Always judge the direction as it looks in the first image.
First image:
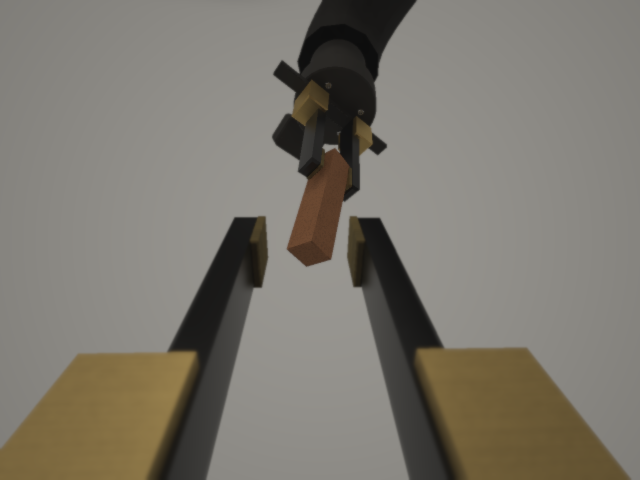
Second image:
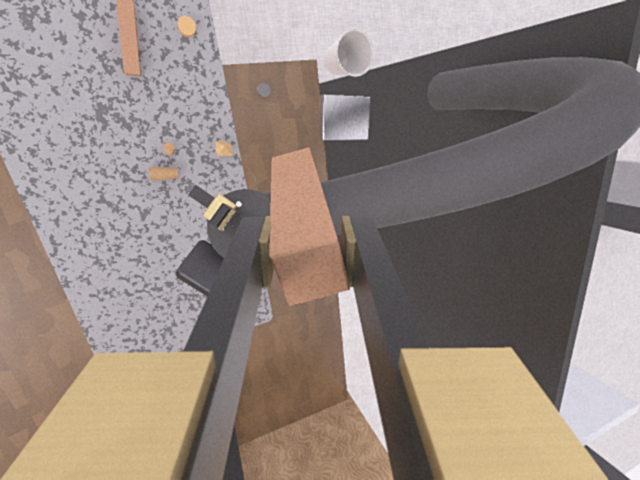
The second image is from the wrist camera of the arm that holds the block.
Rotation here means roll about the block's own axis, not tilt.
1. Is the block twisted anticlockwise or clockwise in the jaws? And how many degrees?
15° clockwise
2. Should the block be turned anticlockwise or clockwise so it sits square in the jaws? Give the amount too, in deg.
15° anticlockwise
